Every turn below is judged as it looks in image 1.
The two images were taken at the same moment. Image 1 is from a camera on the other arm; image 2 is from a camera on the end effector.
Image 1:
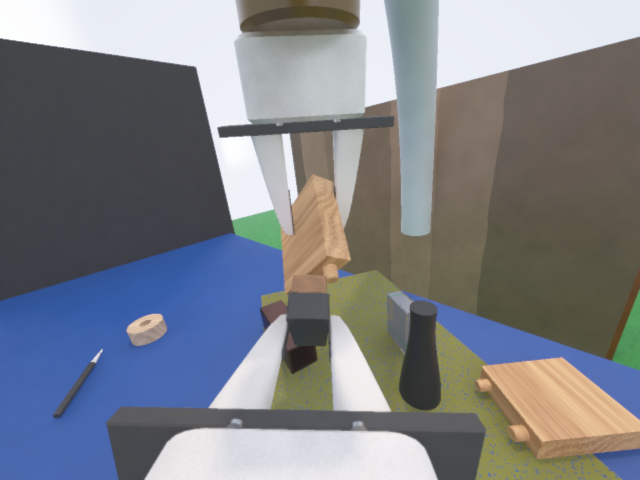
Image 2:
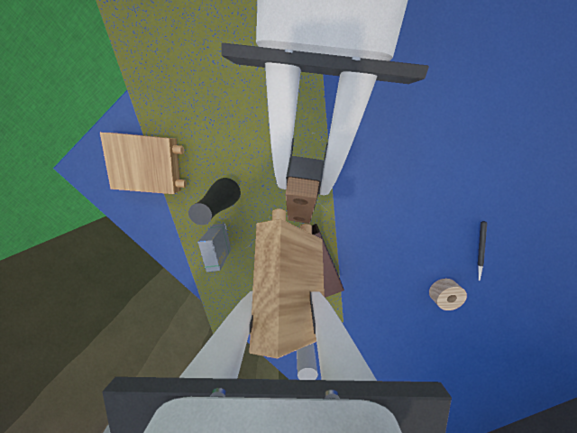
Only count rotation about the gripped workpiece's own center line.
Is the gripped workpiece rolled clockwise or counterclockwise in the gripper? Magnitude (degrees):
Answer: 30° clockwise
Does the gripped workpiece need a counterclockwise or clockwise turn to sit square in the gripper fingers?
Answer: counterclockwise
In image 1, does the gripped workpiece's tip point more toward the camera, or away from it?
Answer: toward
